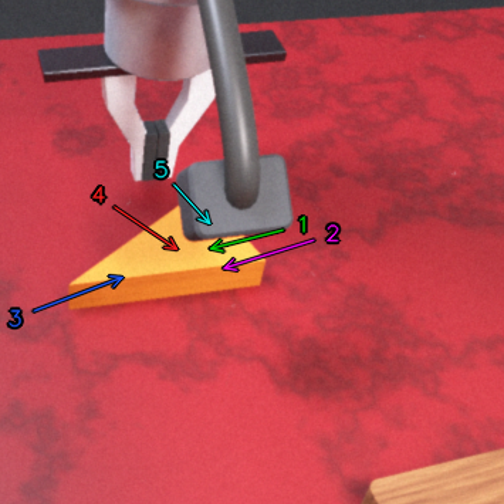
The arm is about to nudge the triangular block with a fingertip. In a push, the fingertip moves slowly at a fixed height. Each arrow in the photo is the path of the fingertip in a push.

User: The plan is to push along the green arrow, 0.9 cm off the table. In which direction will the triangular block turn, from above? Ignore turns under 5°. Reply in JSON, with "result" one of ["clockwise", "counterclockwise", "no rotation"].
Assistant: {"result": "no rotation"}
